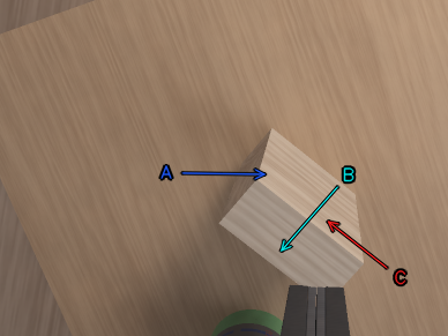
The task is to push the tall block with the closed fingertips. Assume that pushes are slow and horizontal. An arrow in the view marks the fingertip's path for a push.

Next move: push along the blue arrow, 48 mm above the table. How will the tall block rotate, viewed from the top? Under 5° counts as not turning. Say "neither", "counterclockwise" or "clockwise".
clockwise
